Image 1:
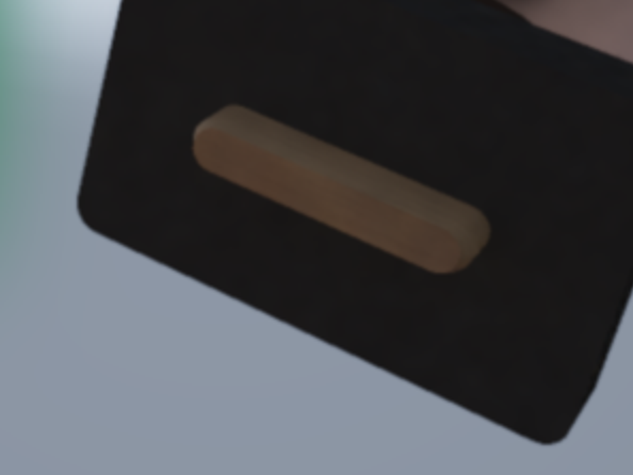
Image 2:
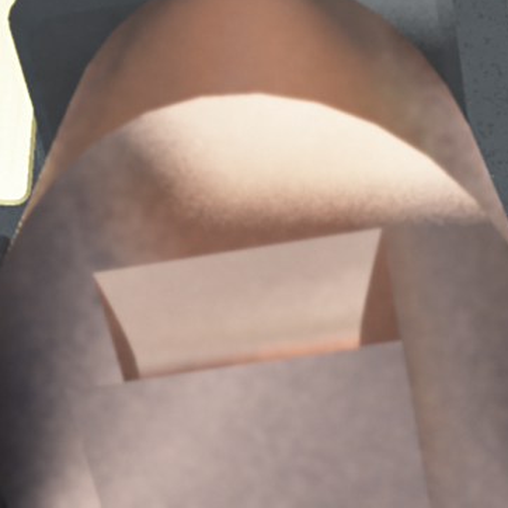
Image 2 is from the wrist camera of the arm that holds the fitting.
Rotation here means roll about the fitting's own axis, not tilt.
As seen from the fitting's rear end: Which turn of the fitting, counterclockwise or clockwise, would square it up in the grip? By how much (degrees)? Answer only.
clockwise, 9.1 degrees
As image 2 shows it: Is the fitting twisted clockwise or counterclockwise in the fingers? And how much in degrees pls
counterclockwise, 9.1 degrees
